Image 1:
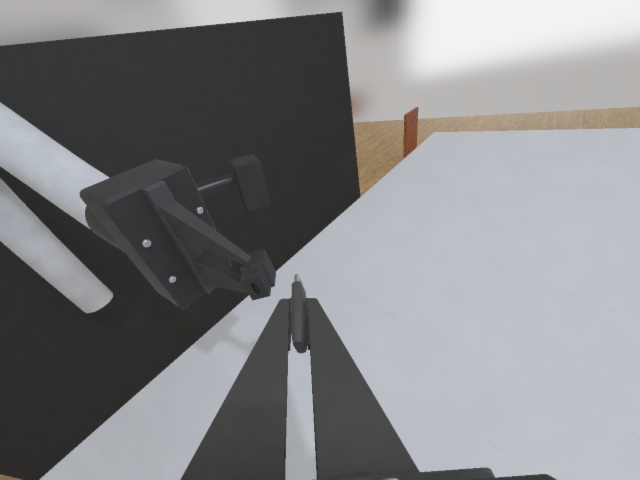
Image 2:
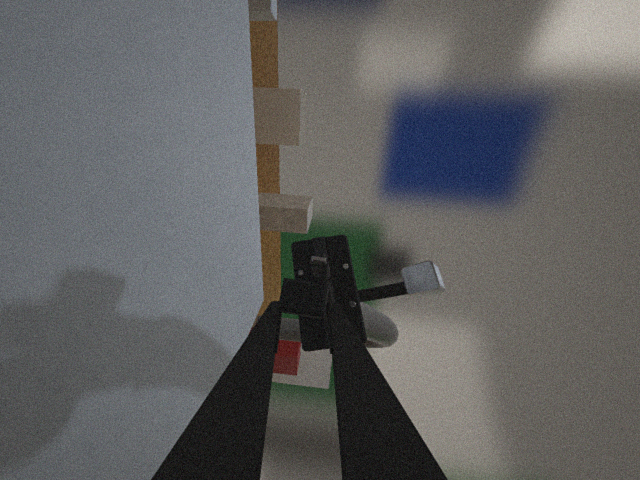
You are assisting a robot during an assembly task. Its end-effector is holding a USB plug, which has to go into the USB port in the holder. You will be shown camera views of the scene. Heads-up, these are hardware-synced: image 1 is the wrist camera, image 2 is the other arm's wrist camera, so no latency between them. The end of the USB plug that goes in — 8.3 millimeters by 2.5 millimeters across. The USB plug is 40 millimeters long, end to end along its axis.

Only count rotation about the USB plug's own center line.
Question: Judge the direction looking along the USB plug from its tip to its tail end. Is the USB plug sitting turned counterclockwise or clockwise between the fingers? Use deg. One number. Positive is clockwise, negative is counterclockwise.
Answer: 19
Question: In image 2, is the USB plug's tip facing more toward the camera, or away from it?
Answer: toward
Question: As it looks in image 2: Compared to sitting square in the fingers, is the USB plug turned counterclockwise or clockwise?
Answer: clockwise
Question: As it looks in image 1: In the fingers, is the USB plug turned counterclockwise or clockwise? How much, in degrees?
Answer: 19° counterclockwise
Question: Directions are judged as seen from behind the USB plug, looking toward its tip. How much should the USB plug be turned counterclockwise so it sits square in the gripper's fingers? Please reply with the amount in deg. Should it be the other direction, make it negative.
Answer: -19
